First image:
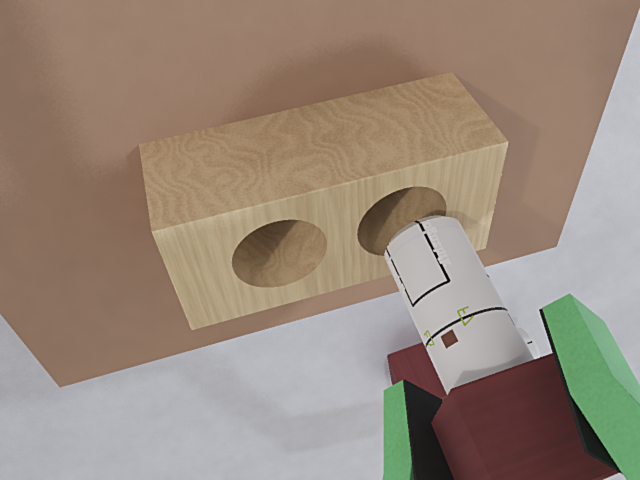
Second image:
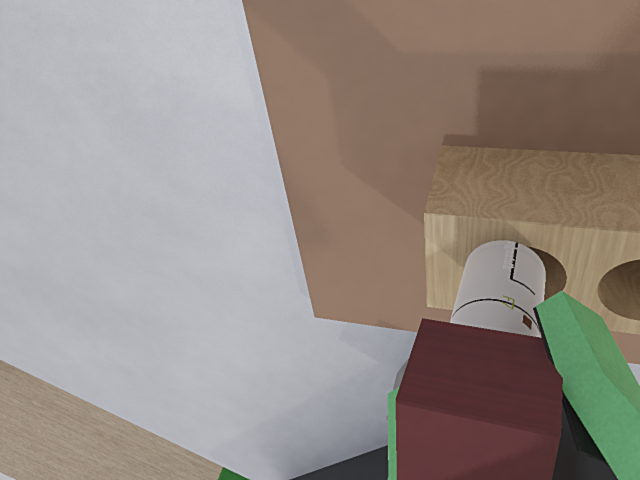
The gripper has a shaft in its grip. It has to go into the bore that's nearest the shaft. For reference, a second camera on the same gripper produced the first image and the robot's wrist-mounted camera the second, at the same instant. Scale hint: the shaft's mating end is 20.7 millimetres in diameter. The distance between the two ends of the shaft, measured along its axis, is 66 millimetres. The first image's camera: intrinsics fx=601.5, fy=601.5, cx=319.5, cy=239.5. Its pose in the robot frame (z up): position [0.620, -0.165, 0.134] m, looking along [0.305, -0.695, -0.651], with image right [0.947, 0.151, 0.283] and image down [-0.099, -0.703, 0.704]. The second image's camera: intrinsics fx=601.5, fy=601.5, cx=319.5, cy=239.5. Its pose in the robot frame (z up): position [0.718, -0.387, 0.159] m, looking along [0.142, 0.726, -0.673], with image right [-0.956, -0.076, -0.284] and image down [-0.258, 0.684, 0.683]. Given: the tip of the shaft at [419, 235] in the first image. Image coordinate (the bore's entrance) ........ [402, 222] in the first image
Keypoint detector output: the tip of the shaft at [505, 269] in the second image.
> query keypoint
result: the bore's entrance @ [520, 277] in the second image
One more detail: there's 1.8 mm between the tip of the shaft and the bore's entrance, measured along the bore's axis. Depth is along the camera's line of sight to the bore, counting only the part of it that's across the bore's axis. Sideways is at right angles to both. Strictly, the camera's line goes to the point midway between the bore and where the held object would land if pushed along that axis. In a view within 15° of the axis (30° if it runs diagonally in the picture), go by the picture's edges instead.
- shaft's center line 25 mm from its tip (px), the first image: [462, 321]
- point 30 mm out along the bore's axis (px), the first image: [453, 317]
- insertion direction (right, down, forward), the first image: [-0.28, -0.70, 0.65]
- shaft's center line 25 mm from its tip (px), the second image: [494, 328]
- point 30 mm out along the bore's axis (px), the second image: [512, 367]
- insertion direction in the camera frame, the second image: [0.28, -0.68, 0.67]
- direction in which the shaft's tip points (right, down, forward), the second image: [0.34, -0.52, 0.78]
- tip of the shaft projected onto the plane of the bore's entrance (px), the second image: [505, 264]
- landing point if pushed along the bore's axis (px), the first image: [416, 230]
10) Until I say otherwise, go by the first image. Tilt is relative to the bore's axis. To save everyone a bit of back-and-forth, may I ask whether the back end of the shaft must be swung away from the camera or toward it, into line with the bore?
Toward
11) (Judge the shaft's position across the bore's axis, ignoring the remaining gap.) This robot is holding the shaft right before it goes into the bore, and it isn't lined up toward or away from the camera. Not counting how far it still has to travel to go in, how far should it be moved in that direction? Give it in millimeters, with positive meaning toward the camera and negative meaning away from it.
+5.6 mm
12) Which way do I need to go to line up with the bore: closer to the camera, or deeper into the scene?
Closer to the camera.
